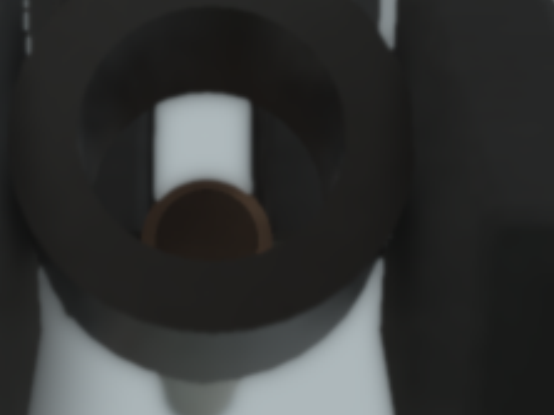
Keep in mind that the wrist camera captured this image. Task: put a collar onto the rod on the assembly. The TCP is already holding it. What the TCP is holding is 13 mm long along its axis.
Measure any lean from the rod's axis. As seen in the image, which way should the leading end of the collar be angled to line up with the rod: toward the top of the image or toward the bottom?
top

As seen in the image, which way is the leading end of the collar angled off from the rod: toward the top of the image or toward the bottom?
bottom

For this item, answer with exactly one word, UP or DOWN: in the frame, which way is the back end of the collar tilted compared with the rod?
UP

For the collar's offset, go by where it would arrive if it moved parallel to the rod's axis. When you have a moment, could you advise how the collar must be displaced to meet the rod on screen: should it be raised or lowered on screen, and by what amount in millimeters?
Lowered, 1.7 mm

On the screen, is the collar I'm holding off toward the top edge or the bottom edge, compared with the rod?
top

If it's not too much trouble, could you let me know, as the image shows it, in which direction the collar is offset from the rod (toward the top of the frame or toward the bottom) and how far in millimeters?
Toward the top of the frame, 1.7 mm
